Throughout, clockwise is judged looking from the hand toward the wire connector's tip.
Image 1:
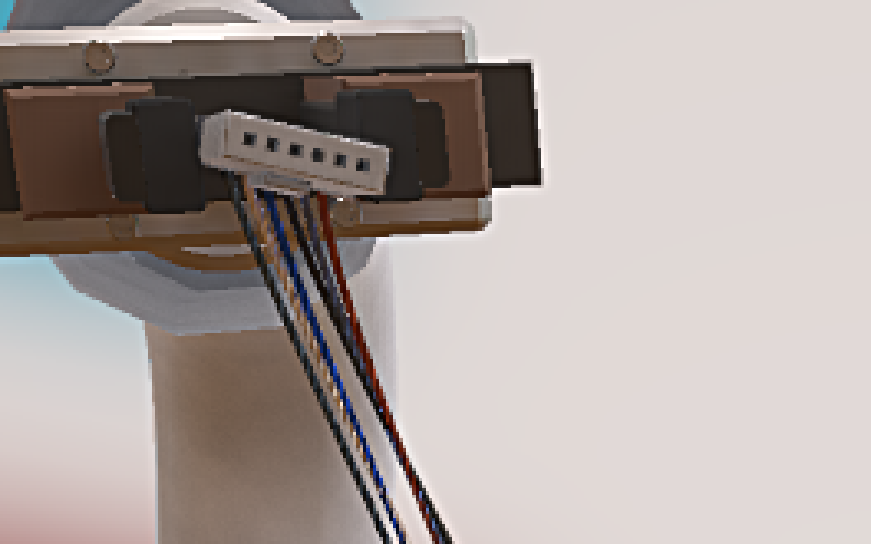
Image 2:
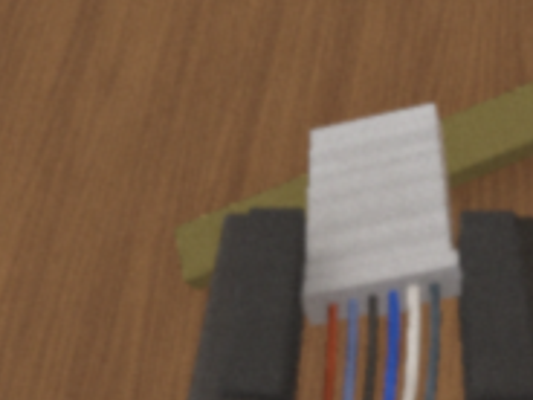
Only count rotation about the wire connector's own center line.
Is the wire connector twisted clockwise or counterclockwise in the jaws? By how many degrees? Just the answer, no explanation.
counterclockwise, 15°
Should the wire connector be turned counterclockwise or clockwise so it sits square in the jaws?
clockwise
